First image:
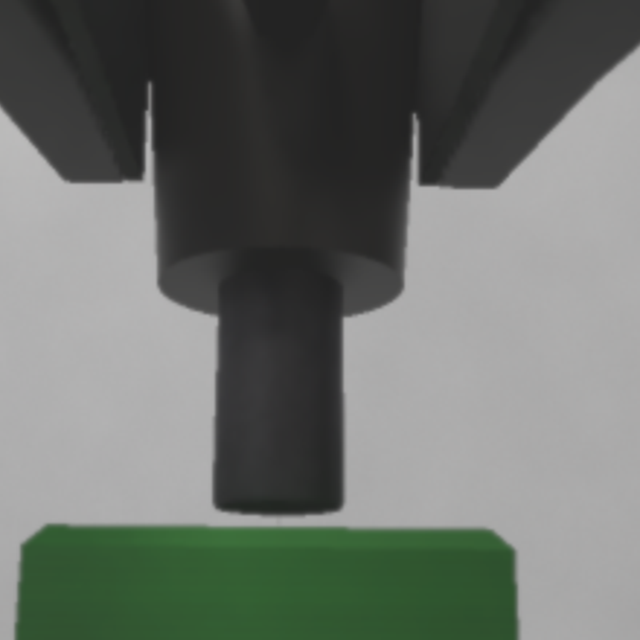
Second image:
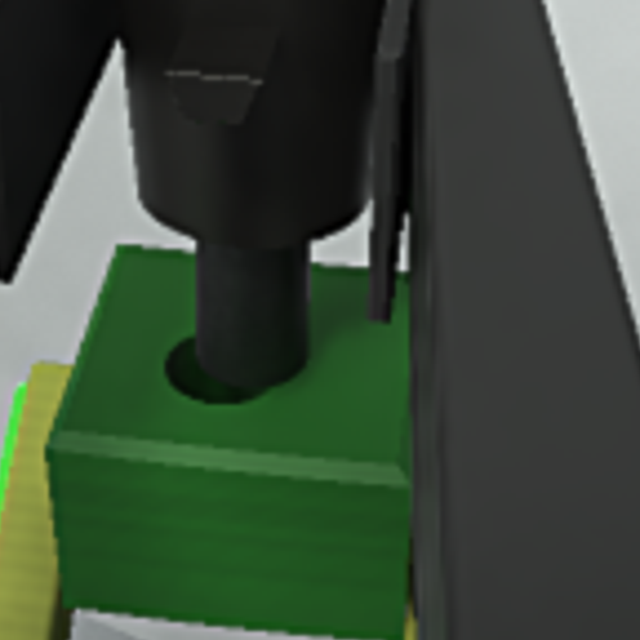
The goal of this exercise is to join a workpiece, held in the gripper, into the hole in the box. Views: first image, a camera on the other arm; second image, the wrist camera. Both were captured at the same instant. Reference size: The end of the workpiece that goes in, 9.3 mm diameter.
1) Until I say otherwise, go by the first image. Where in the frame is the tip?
(278, 508)
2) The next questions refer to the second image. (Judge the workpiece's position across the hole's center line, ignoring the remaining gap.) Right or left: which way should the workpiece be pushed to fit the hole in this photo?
It should be pushed to the left.
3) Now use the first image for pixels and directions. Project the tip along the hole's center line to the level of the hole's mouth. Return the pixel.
(278, 527)
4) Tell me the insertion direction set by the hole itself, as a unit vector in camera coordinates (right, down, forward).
[-0.01, 0.97, -0.26]
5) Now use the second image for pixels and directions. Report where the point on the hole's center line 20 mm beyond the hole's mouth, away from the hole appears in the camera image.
(219, 167)
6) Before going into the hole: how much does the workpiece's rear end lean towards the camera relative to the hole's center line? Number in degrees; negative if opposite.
-6
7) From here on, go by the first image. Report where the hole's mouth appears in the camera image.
(242, 526)
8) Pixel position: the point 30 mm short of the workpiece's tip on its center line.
(282, 119)
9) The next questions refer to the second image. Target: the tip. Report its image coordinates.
(252, 358)
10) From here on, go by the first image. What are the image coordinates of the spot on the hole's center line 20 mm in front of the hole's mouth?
(248, 245)
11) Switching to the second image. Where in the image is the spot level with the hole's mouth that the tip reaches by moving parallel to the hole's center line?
(252, 369)
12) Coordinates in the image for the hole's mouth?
(223, 366)
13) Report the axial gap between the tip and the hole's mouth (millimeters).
1.2 mm
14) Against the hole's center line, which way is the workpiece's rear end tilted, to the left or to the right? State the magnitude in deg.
Right, 1°
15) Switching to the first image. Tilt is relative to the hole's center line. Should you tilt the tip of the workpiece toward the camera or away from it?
away
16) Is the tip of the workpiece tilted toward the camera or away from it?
toward
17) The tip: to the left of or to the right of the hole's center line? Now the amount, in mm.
Right, 2.5 mm
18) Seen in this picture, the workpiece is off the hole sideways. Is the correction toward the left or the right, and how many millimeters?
Toward the left, 2.5 mm
